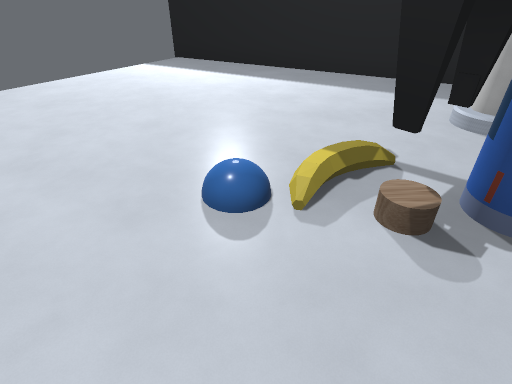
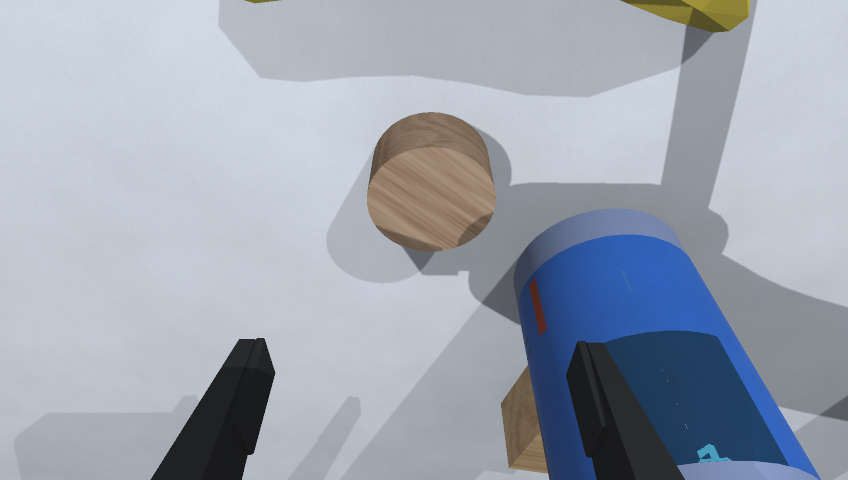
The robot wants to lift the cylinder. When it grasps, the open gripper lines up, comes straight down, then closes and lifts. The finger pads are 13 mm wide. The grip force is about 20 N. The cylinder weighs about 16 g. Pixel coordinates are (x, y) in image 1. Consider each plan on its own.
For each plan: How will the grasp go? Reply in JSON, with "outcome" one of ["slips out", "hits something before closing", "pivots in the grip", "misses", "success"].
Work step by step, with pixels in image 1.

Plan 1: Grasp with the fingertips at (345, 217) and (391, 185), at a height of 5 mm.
Way in: clear.
The fingers overlap it by 17 mm from their tips.
They meet a corner or a slope.
That's too steep for friction to hold.
Answer: {"outcome": "slips out"}

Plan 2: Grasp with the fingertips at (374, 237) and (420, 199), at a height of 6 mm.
Way in: clear.
The fingers overlap it by 16 mm from their tips.
Width at the pads: 39 mm
Once gripped, the pads press on it head-on.
Weight: about 16 g
Center of mass: (405, 205), 1 mm horizontally from the middle of where it's gripped
The pads can hold that.
Answer: {"outcome": "success"}

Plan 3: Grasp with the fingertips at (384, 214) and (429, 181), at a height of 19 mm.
Way in: clear.
The fingers overlap it by 3 mm from their tips.
Width at the pads: 39 mm
Once gripped, the pads press on it head-on.
Weight: about 16 g
Center of mass: (405, 205), 0 mm horizontally from the middle of where it's gripped
The pads can hold that.
Answer: {"outcome": "success"}

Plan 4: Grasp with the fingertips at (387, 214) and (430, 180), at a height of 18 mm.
Way in: clear.
The fingers overlap it by 4 mm from their tips.
Width at the pads: 39 mm
Once gripped, the pads press on it head-on.
Weight: about 16 g
Center of mass: (405, 205), 0 mm horizontally from the middle of where it's gripped
The pads can hold that.
Answer: {"outcome": "success"}

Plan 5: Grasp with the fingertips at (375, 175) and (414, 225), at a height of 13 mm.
Way in: clear.
The fingers overlap it by 9 mm from their tips.
Width at the pads: 39 mm
Once gripped, the pads press on it about 5° from head-on.
Weight: about 16 g
Center of mass: (405, 205), 6 mm horizontally from the middle of where it's gripped
The pads can hold that.
Answer: {"outcome": "success"}

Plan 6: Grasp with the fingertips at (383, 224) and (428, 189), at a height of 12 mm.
Way in: clear.
The fingers overlap it by 10 mm from their tips.
Width at the pads: 39 mm
Once gripped, the pads press on it head-on.
Weight: about 16 g
Center of mass: (405, 205), 2 mm horizontally from the middle of where it's gripped
The pads can hold that.
Answer: {"outcome": "success"}

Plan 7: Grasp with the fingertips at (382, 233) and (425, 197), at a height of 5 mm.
Way in: clear.
The fingers overlap it by 17 mm from their tips.
Width at the pads: 39 mm
Once gripped, the pads press on it head-on.
Weight: about 16 g
Center of mass: (405, 205), 2 mm horizontally from the middle of where it's gripped
The pads can hold that.
Answer: {"outcome": "success"}
